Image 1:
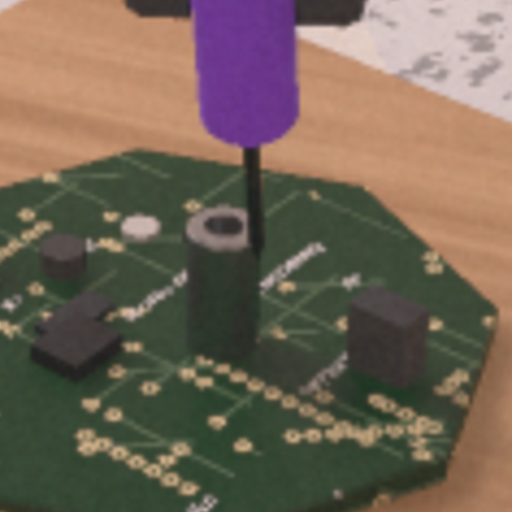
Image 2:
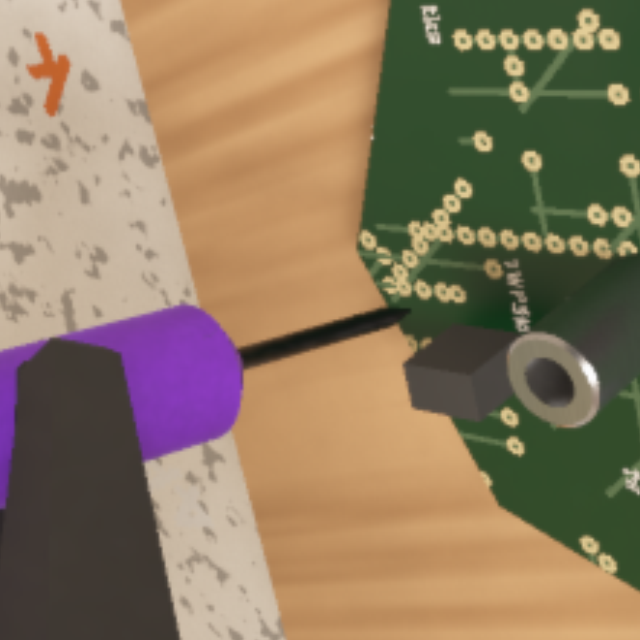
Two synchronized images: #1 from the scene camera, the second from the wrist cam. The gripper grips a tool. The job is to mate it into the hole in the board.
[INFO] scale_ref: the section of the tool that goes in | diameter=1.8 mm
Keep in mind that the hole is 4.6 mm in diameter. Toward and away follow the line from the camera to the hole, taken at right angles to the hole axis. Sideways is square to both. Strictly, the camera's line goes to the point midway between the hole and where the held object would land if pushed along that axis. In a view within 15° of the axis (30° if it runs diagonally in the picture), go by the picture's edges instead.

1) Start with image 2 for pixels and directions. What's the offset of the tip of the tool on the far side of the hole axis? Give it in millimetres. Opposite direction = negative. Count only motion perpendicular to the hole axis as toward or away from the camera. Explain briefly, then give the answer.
Image 2: leading end at (410, 310), hole at (549, 382)
Image 1: leading end at (257, 259), hole at (224, 225)
Let g be the gap along the axis, d the offset away from image 2's camera, and s the offset downward in image 2
s ≈ -11.6 mm
In image 2 it looks 4.5 mm out along the axis: 0.7 g + 0.71 d + 0.04 s = 4.5
In image 1 it looks 3.7 mm across the axis (right is positive): 1.0 d - 0.01 s = 3.7
Solving: g = 3.5 mm, d = 3.6 mm
=> 3.6

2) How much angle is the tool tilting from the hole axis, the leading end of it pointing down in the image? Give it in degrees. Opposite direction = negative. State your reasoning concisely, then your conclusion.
Leading end at (410, 310)
20 mm back along its center line: (230, 362)
If it were straight, that would be at (257, 423)
The difference has a component of 64.6 px up in the image
At about 13.17 px/mm, that's 64.6 / 13.17 = 4.9 mm
Its rear end leans asin(4.9 / 20) = 14° that way, so its leading end points down in the image
=> 14
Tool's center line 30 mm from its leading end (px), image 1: (246, 66)
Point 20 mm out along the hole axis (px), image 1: (228, 75)
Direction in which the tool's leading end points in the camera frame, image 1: [0.06, 0.70, 0.71]
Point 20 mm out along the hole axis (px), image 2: (406, 506)
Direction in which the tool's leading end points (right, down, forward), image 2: [0.80, -0.15, 0.57]
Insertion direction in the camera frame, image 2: [0.70, -0.39, 0.60]
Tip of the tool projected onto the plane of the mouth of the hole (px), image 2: (434, 292)
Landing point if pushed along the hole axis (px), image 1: (256, 284)
